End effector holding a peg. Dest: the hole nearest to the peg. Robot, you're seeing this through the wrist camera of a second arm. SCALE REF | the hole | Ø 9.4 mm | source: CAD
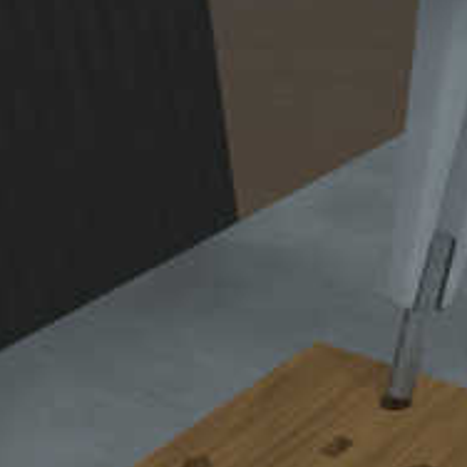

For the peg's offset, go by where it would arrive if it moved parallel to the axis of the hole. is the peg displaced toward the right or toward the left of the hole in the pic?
toward the right
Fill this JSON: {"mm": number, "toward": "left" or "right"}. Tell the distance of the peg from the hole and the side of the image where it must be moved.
{"mm": 1.4, "toward": "left"}
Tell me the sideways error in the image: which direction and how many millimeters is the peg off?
Right, 1.4 mm
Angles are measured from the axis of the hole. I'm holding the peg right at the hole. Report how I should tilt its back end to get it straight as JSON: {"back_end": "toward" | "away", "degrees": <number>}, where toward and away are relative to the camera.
{"back_end": "toward", "degrees": 10}
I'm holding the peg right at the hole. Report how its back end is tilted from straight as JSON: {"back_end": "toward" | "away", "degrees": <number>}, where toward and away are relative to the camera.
{"back_end": "away", "degrees": 10}
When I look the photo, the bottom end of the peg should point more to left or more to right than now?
right
